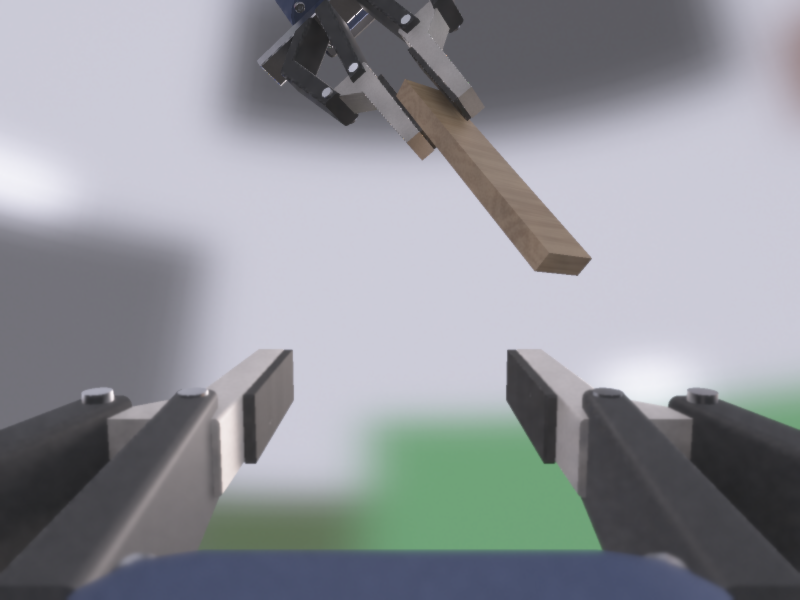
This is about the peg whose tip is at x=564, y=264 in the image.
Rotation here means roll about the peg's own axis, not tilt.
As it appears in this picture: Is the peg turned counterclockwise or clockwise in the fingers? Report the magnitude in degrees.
Counterclockwise, 27°
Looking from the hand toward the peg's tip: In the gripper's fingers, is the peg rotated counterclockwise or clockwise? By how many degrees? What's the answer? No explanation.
Clockwise, 27°
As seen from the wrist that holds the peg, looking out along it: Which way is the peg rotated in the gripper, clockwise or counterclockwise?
Clockwise
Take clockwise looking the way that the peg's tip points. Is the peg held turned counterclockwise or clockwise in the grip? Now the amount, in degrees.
Clockwise, 27°
